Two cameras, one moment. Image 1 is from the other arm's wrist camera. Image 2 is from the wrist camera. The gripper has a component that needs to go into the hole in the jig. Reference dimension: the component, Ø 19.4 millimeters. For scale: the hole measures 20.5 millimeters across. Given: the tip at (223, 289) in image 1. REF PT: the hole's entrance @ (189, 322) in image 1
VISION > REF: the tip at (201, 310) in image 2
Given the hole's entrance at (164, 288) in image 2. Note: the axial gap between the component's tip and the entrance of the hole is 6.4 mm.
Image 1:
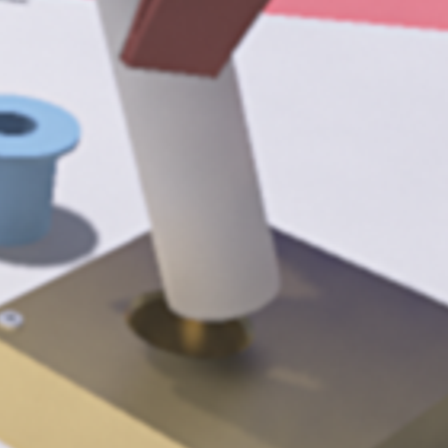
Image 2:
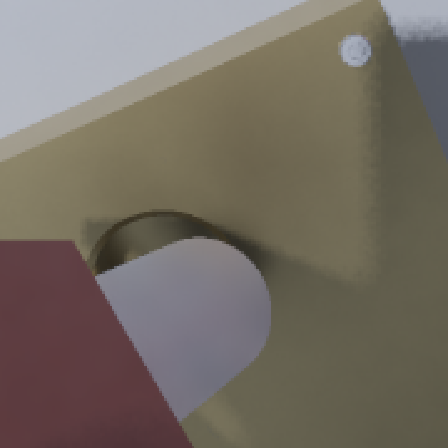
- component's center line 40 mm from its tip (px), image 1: (178, 89)
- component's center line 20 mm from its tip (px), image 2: (146, 343)
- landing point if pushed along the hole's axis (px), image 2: (203, 292)
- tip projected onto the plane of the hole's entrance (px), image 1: (217, 319)
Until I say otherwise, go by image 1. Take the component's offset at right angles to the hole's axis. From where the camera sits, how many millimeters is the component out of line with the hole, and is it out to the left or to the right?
4.7 mm, to the right
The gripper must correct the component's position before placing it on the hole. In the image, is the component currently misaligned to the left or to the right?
To the right
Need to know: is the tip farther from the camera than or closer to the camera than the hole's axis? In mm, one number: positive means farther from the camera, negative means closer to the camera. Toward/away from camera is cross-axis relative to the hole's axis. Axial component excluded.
+2.7
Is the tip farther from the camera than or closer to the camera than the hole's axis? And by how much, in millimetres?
farther, 2.7 mm
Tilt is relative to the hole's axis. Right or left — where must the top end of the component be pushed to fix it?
It must be pushed to the right.
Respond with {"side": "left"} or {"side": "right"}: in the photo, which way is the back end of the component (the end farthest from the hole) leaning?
{"side": "left"}
